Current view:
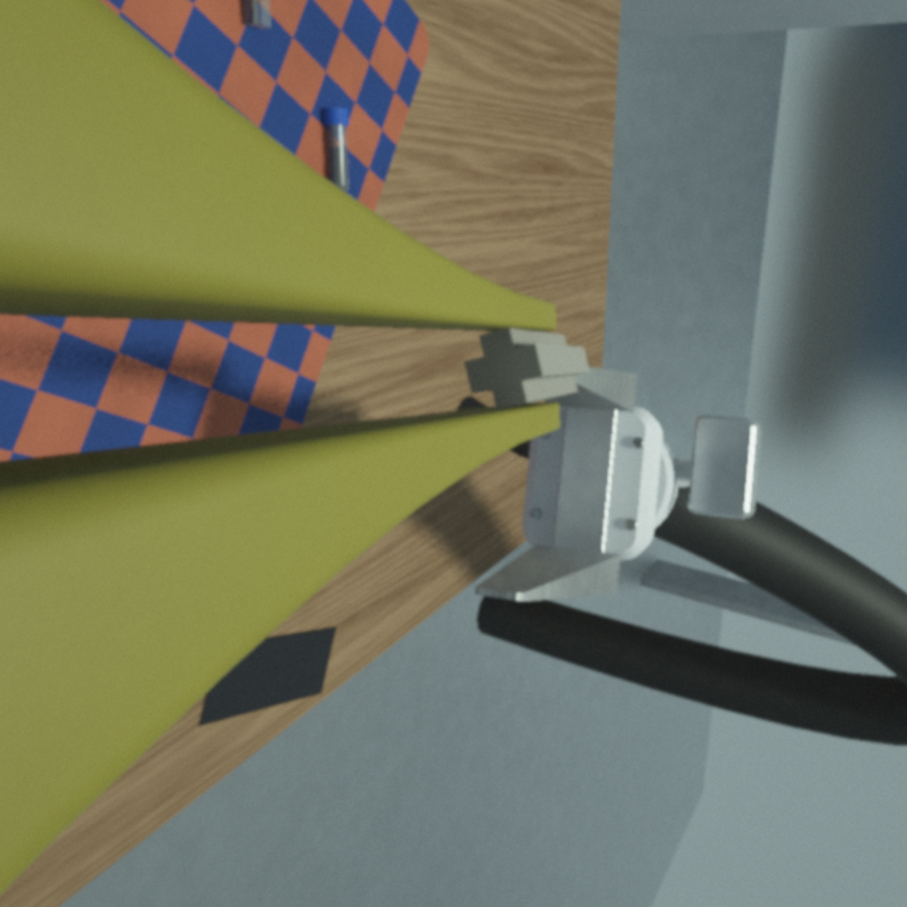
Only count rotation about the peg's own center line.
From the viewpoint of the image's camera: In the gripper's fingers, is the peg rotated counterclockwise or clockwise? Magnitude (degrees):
11° counterclockwise
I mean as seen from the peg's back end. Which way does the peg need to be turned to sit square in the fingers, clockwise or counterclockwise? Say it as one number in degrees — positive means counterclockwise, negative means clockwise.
-11
